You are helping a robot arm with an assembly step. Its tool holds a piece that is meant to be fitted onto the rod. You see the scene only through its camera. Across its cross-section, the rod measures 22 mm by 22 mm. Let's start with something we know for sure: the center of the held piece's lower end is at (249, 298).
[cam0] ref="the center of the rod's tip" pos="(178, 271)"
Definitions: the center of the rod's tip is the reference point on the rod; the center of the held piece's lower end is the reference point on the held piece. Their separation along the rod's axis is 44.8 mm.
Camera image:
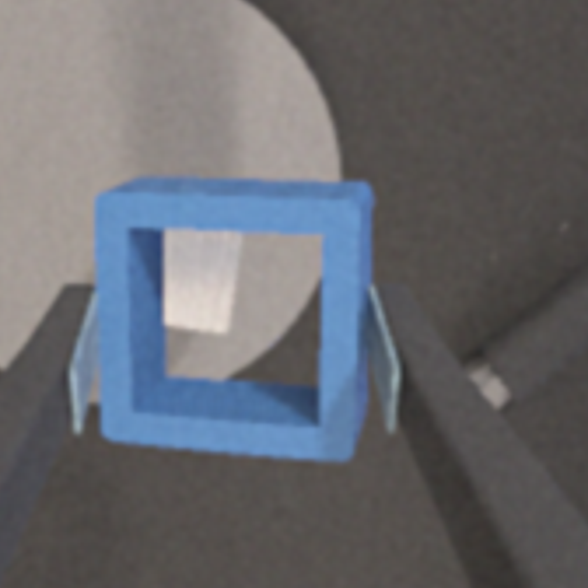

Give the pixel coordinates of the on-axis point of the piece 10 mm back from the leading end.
(234, 315)
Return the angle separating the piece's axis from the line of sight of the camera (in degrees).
19
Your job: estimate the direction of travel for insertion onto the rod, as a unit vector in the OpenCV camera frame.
[-0.02, -0.13, 0.99]
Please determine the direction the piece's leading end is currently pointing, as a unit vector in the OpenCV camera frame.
[0.23, -0.13, 0.96]
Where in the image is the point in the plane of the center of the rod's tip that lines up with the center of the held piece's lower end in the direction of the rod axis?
(242, 241)
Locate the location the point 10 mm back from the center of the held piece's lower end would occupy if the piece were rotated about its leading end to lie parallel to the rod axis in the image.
(252, 315)
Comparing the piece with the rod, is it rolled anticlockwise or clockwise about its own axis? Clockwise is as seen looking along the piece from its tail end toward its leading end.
anticlockwise
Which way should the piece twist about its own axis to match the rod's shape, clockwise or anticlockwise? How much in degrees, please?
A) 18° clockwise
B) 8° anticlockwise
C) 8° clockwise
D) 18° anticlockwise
C
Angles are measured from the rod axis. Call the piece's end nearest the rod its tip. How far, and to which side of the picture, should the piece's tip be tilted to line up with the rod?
14° to the left
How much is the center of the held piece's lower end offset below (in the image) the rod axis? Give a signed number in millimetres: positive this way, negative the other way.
-5.9
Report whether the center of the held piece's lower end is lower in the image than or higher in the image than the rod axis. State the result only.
higher
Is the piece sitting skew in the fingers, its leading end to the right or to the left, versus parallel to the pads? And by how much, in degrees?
13° right
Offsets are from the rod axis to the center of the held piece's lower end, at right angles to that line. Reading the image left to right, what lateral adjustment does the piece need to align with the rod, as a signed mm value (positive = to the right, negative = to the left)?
-12.2 mm
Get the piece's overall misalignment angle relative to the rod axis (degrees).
14
